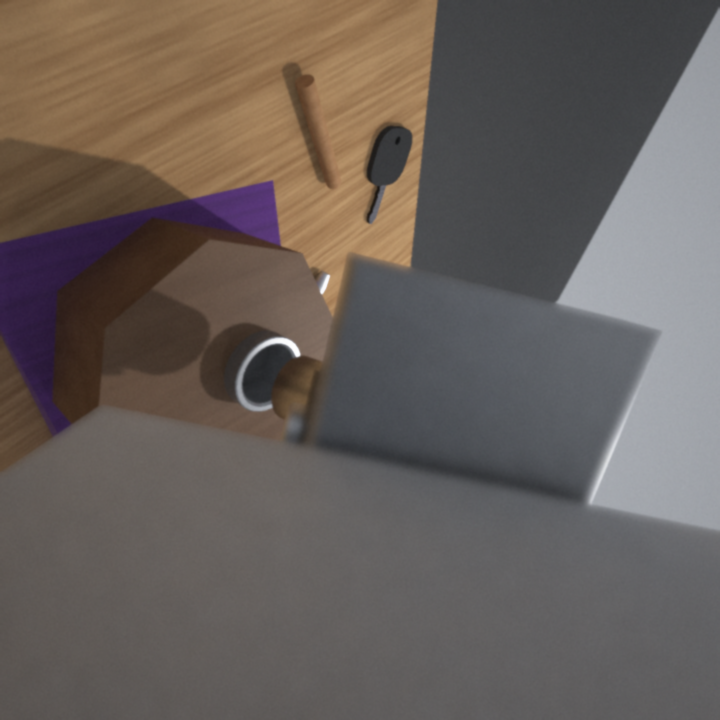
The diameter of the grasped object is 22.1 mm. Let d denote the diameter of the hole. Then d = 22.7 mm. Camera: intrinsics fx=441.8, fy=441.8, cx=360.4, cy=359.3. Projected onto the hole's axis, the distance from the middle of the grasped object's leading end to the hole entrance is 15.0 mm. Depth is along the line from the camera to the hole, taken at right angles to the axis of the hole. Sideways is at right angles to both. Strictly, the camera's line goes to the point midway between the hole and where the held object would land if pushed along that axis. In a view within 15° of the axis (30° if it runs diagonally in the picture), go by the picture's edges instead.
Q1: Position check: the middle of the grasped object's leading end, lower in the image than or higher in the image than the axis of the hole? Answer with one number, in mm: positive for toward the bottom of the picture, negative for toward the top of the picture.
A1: -0.9
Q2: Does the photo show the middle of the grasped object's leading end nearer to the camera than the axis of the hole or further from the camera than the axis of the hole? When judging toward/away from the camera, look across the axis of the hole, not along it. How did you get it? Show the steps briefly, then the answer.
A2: Leading end at (295, 387), hole at (270, 375)
Gap along the axis ≈ 15.0 mm
Pushed straight in, it lands at (267, 370)
Its miss has a component of 5.7 px nearer to the camera
Scale that way ≈ 1.97 px/mm
Offset = 5.7 / 1.97 = 2.9 mm
Final answer: nearer
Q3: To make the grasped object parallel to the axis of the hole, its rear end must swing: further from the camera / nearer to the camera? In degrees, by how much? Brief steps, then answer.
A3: If it were straight, the grasped object would be seen about 51° from end-on
It's seen about 52° from end-on
Its rear end leans 52 - 51 = 1° further from the camera, so its leading end points nearer to the camera
Final answer: nearer, 1°
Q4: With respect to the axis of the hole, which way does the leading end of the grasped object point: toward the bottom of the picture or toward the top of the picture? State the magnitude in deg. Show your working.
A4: Leading end at (295, 387)
10 mm back along its center line: (318, 397)
If it were straight, that would be at (316, 400)
The difference has a component of 3.9 px toward the top of the picture
At about 3.17 px/mm, that's 3.9 / 3.17 = 1.2 mm
Its rear end leans asin(1.2 / 10) = 7° that way, so its leading end points toward the bottom of the picture
Final answer: down, 7°
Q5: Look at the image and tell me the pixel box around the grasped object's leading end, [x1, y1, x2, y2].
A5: [271, 355, 317, 419]
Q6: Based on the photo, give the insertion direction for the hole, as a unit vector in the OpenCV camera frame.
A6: [-0.75, -0.37, 0.56]
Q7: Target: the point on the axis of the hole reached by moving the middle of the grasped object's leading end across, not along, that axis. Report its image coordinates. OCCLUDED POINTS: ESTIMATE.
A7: (299, 392)
